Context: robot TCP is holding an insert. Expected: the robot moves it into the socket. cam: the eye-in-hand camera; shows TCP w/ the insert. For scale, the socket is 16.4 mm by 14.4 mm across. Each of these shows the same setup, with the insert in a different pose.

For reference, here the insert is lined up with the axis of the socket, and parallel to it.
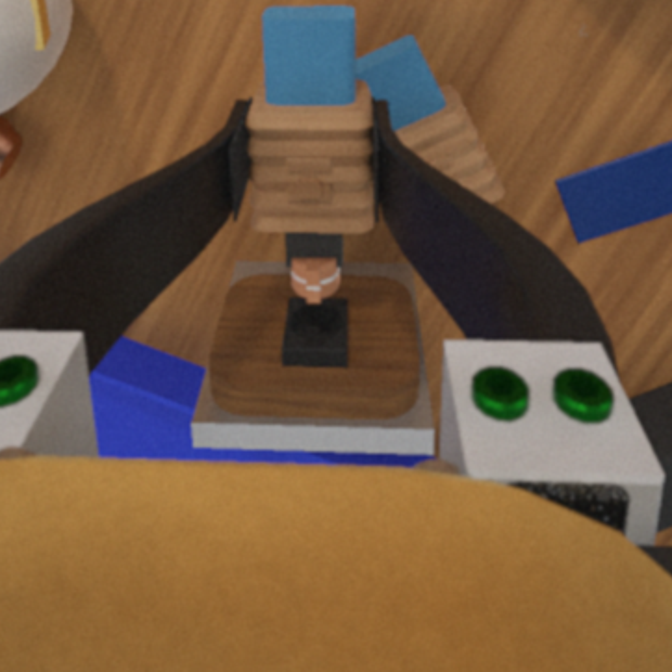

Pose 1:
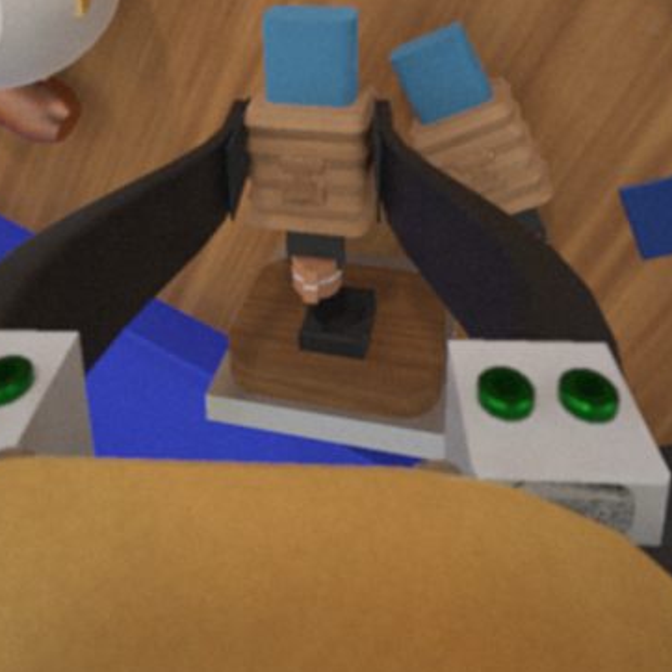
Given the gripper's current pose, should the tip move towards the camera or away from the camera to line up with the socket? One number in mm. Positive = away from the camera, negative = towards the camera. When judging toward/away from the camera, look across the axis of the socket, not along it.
-3.2
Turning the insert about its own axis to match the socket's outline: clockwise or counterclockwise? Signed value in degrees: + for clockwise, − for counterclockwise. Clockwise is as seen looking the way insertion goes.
1
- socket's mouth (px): (339,309)

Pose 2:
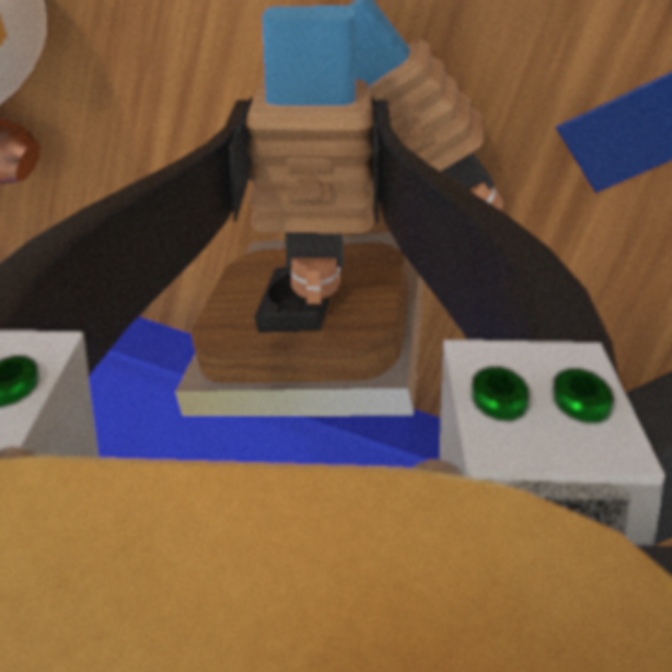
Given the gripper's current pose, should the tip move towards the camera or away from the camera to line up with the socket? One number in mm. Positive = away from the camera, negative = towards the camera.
2.7
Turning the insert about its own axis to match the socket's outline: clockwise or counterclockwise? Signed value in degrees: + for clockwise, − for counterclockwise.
8
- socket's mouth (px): (294,288)

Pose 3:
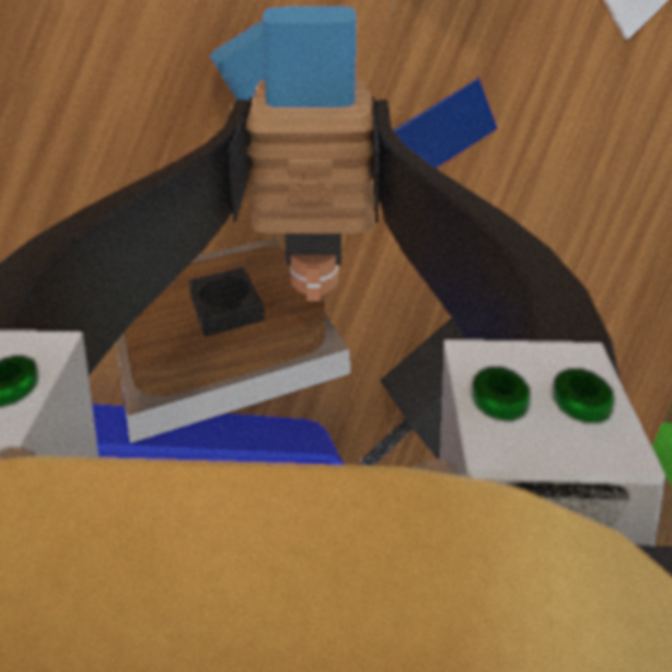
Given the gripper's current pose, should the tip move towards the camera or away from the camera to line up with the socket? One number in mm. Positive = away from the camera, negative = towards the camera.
13.6
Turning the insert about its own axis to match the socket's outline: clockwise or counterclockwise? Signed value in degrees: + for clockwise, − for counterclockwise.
-22
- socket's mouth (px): (224,290)

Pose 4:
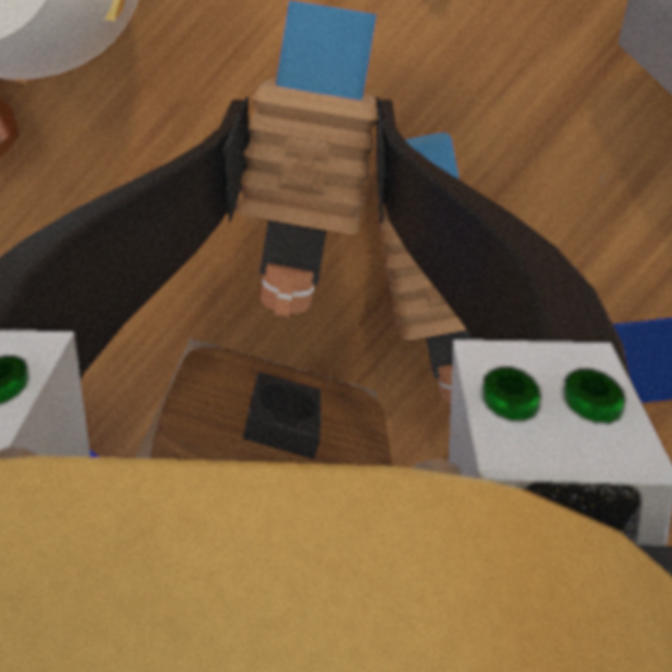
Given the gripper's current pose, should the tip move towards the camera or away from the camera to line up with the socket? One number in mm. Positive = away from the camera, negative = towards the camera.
-4.7
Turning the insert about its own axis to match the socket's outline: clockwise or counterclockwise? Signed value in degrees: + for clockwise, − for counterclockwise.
-2
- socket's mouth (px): (287,401)
